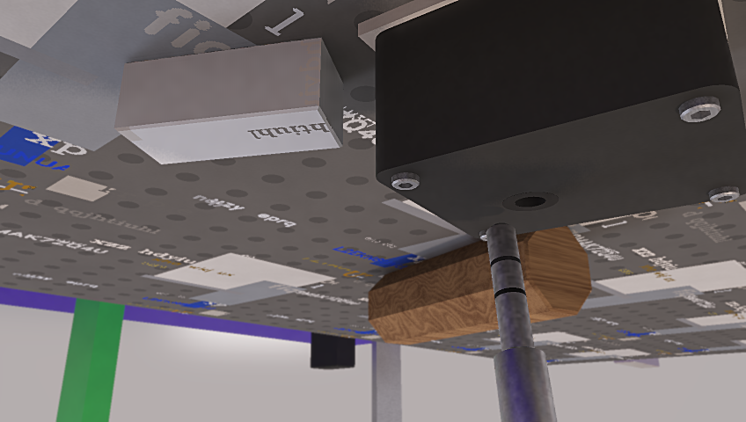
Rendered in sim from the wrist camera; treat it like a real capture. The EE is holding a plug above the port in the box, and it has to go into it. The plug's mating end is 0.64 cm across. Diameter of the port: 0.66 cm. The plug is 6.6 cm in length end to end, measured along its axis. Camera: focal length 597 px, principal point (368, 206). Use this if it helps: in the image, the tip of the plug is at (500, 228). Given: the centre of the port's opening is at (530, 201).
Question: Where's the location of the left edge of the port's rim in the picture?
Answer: (514, 203)

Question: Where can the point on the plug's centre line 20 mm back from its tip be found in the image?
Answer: (512, 310)

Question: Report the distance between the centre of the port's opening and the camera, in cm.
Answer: 13.5 cm

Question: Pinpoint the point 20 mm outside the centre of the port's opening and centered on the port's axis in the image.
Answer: (539, 292)

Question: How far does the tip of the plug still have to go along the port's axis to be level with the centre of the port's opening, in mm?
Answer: 4 mm

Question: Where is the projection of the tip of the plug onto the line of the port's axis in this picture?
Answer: (532, 221)

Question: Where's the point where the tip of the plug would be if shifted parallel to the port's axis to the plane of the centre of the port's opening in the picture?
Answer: (498, 209)

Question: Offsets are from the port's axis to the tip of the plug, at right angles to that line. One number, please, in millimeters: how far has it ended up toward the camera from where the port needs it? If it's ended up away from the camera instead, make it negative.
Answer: -3 mm

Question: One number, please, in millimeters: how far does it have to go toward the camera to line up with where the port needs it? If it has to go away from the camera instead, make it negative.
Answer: +3 mm

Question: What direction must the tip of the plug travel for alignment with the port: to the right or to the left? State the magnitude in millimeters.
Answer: 7 mm right

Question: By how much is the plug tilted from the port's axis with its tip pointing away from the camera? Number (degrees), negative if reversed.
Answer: 15

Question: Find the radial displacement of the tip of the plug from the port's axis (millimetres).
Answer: 8
